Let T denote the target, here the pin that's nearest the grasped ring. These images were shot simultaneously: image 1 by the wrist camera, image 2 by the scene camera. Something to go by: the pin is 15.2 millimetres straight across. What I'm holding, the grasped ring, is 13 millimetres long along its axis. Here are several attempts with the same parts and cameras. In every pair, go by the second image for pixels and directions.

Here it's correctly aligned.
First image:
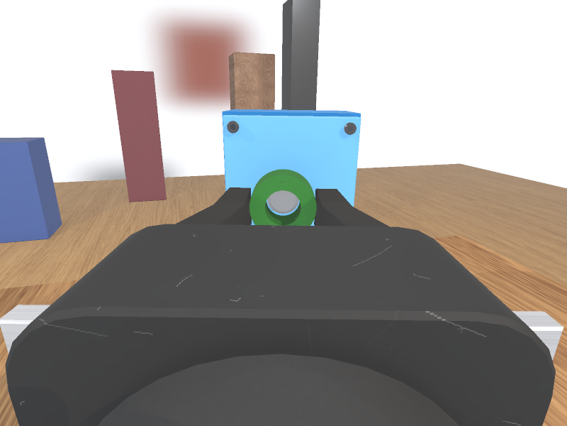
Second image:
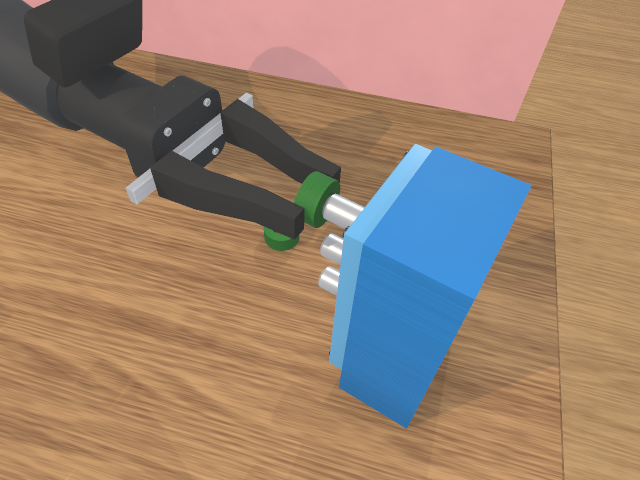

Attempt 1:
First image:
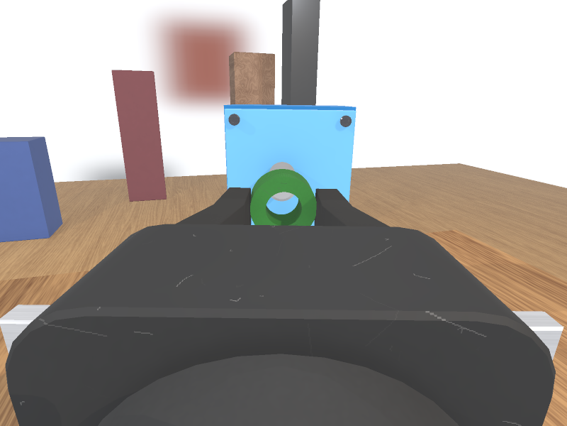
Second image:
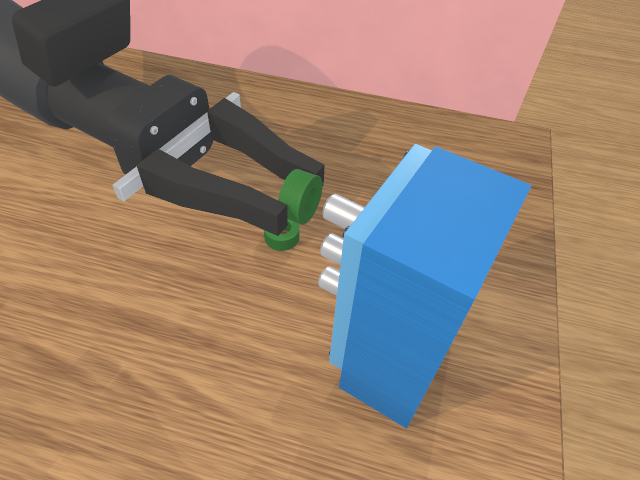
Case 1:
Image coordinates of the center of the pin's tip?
[328, 205]
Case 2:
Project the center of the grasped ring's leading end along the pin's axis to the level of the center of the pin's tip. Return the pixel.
[327, 208]

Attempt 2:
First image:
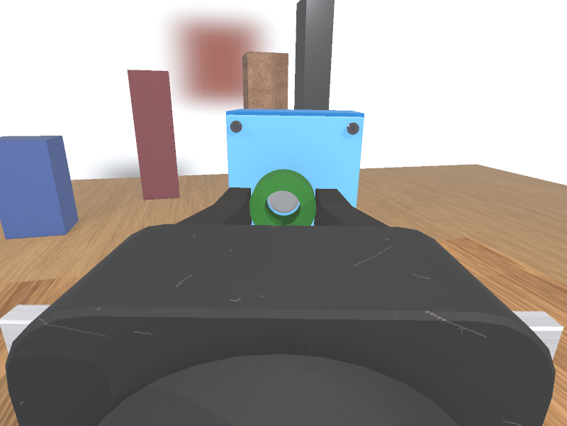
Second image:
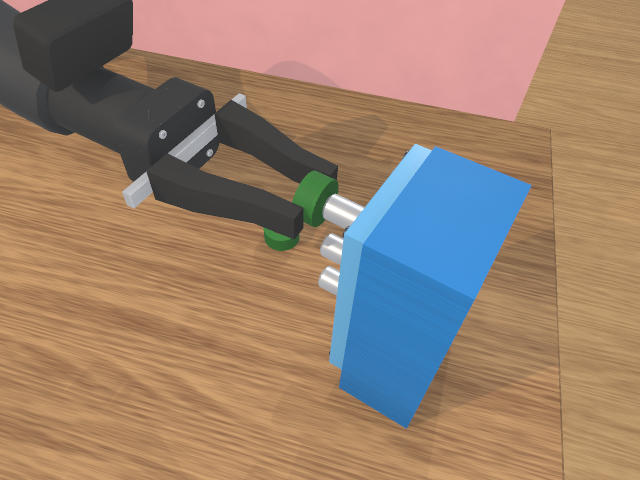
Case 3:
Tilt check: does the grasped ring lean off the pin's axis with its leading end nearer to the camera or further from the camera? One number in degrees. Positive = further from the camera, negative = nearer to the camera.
0.0
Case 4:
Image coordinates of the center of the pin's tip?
[328, 205]
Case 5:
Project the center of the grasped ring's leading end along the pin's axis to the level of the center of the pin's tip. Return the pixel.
[328, 205]

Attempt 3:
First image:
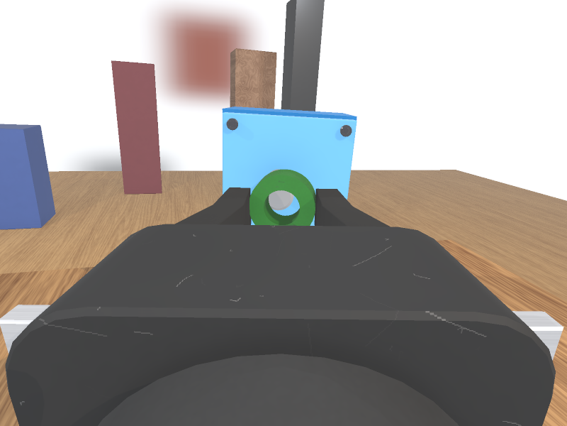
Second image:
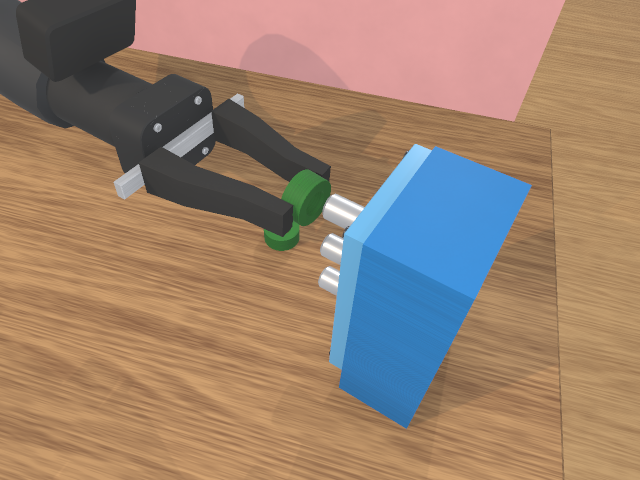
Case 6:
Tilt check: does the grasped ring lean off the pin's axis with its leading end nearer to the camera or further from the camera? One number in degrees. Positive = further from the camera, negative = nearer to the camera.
-4.2
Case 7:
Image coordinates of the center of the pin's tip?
[328, 205]
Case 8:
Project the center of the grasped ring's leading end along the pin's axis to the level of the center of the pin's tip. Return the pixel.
[324, 208]

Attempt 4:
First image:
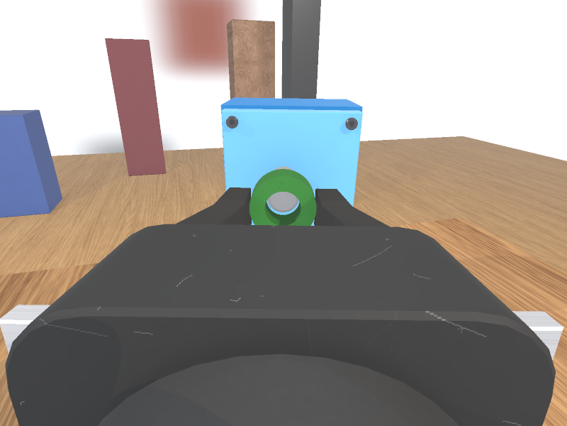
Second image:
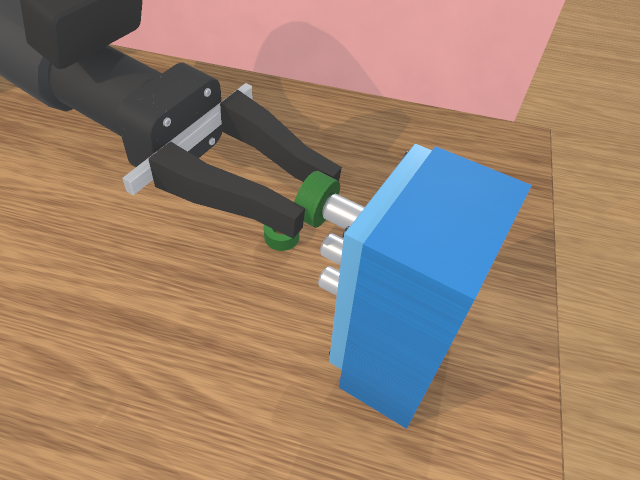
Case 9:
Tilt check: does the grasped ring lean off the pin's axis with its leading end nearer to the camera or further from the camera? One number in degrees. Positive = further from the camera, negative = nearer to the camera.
+1.7
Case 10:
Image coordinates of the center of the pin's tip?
[328, 205]
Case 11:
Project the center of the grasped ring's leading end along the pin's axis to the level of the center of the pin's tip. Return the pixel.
[328, 205]
